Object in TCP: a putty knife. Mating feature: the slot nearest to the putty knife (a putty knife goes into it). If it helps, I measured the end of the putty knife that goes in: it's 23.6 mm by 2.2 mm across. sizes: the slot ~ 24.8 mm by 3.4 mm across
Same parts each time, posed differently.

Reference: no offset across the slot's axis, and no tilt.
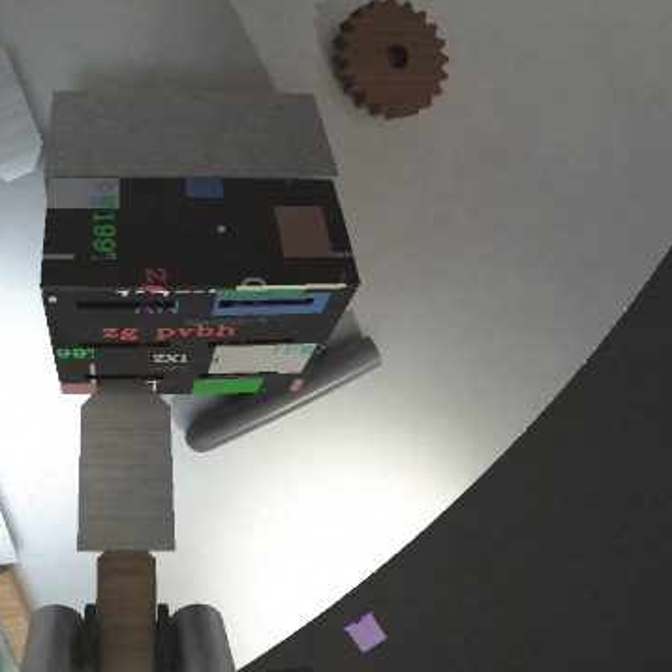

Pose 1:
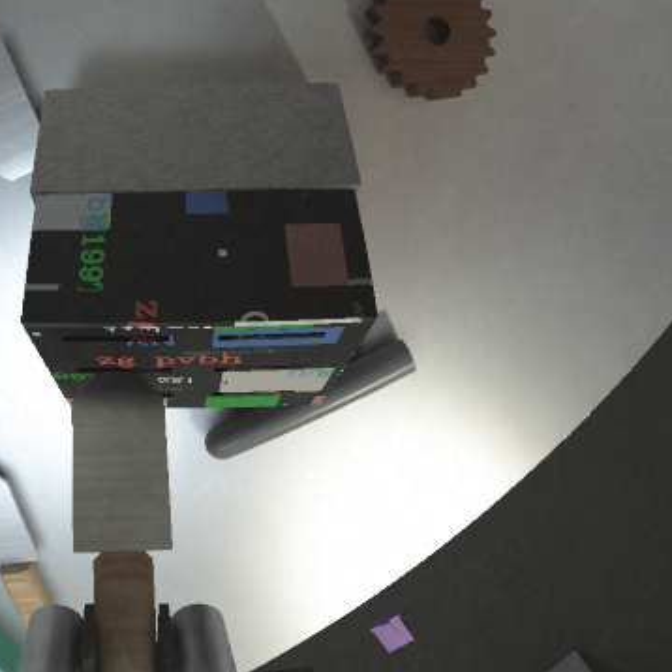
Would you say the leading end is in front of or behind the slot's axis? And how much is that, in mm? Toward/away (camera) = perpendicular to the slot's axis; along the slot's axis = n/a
0.3 mm behind
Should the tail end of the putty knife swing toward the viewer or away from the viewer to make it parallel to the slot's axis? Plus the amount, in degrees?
0 degrees
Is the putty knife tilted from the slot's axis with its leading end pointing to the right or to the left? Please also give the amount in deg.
4 degrees left
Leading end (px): (117, 372)
